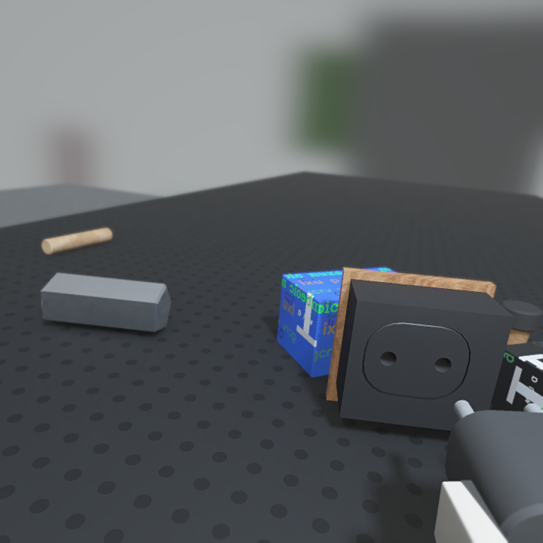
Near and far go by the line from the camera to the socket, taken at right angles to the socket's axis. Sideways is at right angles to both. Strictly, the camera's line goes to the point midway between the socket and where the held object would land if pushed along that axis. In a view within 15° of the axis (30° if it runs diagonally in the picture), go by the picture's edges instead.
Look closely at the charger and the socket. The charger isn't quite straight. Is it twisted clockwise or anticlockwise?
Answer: anticlockwise

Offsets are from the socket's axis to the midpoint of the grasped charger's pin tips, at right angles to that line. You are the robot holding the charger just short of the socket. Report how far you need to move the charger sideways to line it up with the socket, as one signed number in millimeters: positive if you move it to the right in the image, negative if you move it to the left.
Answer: -14.2 mm

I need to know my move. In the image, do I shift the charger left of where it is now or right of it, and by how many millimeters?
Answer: Left of it, 14.2 mm

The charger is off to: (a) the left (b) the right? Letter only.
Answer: b
